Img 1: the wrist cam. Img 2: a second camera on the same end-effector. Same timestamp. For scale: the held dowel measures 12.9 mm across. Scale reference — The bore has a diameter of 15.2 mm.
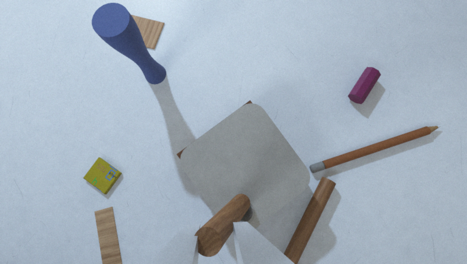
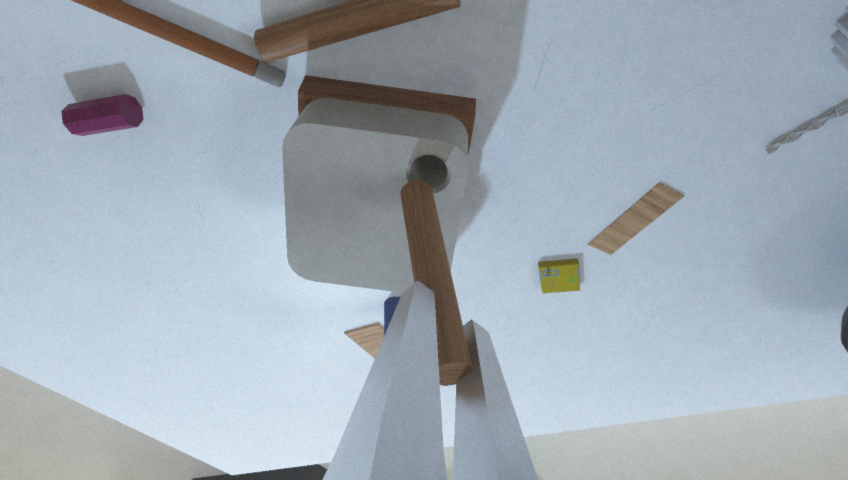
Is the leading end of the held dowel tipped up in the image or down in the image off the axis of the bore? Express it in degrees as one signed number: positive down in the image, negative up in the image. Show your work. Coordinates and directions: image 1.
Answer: Leading end at (241, 202)
50 mm back along its center line: (224, 221)
If it were straight, that would be at (250, 223)
The difference has a component of 0.7 px up in the image
At about 1.85 px/mm, that's 0.7 / 1.85 = 0.4 mm
Its tail end leans asin(0.4 / 50) = 0° that way
=> 0

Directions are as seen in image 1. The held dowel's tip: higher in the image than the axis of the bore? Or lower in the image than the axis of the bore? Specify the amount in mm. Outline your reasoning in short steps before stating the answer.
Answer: Leading end at (241, 202), bore at (242, 213)
Gap along the axis ≈ 3.3 mm
Pushed straight in, it lands at (240, 201)
Its miss has a component of 11.4 px up in the image
Scale that way ≈ 1.38 px/mm
Offset = 11.4 / 1.38 = 8.3 mm
=> higher, 8.3 mm
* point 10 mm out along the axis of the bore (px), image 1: (244, 216)
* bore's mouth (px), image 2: (428, 173)
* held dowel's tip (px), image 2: (416, 192)
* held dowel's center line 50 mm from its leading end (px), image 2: (434, 289)
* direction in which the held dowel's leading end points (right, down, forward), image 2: [-0.14, -0.71, 0.69]
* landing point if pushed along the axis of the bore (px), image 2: (416, 188)
